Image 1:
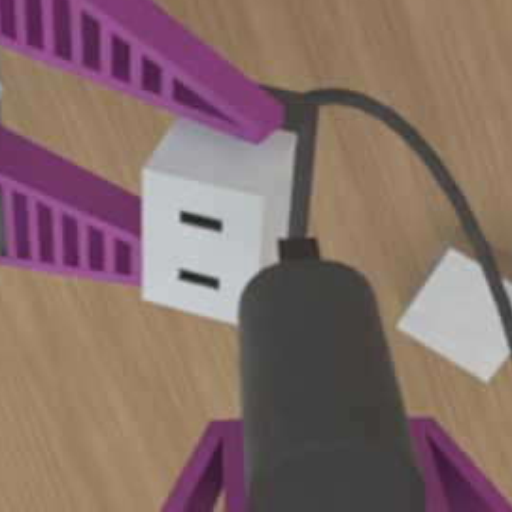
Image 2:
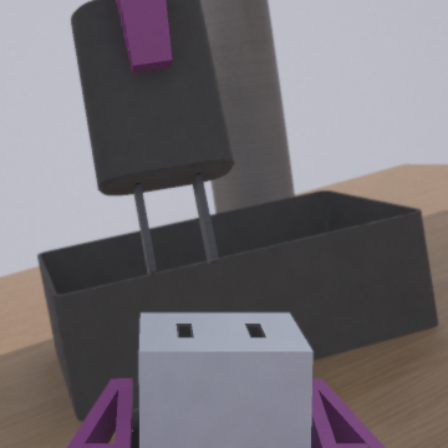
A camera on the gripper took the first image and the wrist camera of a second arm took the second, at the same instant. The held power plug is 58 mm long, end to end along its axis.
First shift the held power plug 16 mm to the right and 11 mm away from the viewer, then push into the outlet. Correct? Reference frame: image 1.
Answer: No. That move goes the wrong way. Tilt the held power plug's back end 15° to the left and 16° away from the viewer, pivoting on its tip. Twist it 5° clockwise, as seen from its back end. Move the held power plug 16 mm to the left and 11 mm away from the viewer. Then guide it straight in.
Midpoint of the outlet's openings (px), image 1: (199, 250)
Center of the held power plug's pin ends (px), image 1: (296, 275)
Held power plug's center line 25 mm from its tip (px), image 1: (310, 372)
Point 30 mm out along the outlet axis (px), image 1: (132, 373)
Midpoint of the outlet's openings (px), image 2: (220, 330)
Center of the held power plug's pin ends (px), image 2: (183, 268)
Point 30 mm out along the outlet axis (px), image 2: (221, 164)
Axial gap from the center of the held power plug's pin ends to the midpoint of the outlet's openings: 7 mm
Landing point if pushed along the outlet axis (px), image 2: (183, 300)
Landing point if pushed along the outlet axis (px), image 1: (307, 250)

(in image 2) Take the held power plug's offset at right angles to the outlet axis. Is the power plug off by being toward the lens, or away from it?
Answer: Away from the lens, 18 mm.

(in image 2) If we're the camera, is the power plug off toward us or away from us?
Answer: away from us
